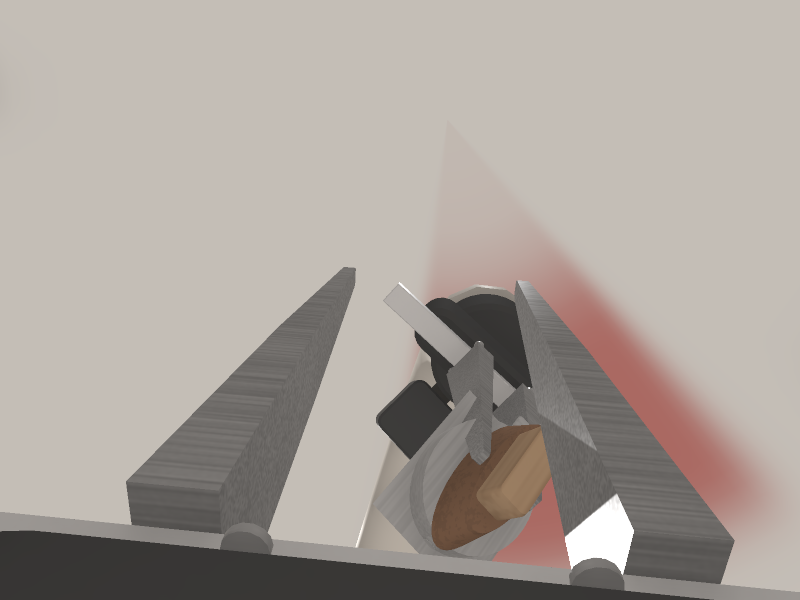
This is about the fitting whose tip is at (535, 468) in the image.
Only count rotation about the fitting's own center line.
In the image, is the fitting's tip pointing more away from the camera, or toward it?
Toward
